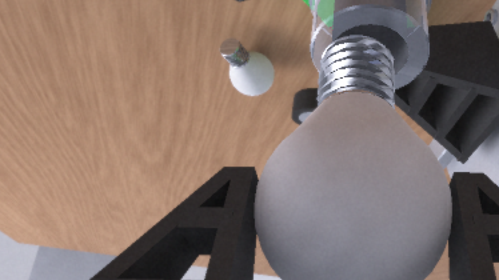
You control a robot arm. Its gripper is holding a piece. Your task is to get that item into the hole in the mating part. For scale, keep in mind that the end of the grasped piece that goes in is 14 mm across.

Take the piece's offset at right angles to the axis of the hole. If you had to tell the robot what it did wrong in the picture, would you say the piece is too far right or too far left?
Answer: I'd say it's too far left.
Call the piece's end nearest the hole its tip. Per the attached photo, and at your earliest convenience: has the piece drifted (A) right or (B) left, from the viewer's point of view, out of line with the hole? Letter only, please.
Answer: B
